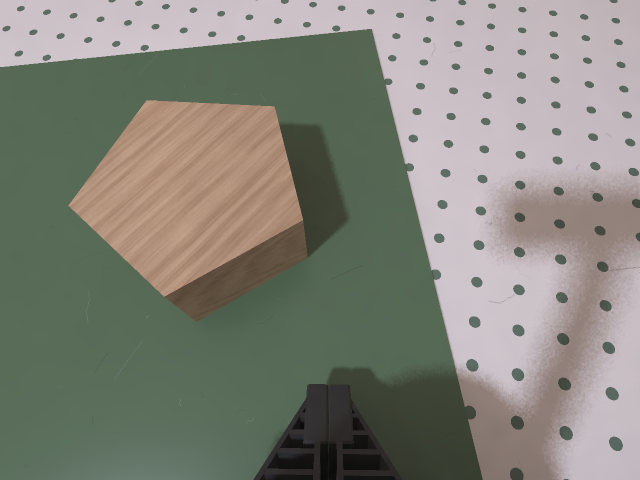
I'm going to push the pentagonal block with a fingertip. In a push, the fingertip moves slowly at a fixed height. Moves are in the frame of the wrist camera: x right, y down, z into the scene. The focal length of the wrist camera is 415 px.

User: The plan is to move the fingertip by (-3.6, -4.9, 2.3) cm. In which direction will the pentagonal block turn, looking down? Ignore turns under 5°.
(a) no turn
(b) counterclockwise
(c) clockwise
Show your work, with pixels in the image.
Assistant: The push goes from (328, 402) to (237, 256).
In the image, it goes mostly up.
The center of mass is at (205, 203). Projected to the push's height, it's at (209, 211).
The push's line passes through the center of mass.
Pushing up, through the center of mass, slides it with almost no turn.
Answer: a
